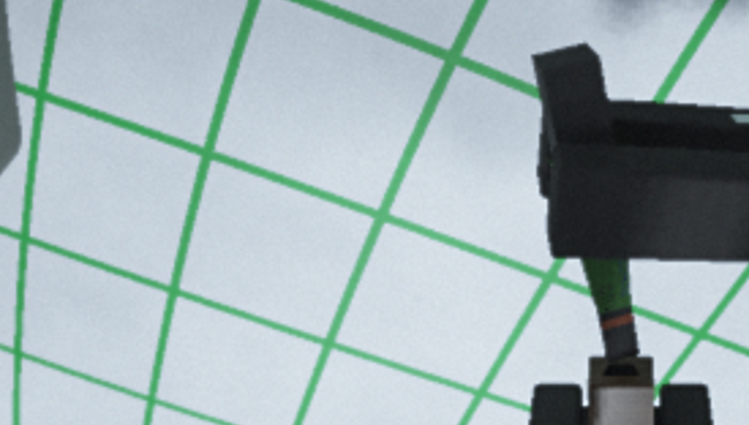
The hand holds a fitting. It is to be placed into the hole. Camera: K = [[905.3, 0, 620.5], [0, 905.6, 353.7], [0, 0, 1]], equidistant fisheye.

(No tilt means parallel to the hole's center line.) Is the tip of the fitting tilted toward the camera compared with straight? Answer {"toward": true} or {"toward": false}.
{"toward": true}

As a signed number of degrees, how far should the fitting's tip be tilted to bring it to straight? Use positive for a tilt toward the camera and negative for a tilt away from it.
-3°

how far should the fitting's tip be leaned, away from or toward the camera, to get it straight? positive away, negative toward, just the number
+3°

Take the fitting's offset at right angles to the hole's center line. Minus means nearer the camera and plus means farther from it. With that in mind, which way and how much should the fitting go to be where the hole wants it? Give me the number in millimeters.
-2 mm

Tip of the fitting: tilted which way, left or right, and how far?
9° to the right

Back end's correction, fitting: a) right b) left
a

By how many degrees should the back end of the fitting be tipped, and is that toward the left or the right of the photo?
9°, toward the right.
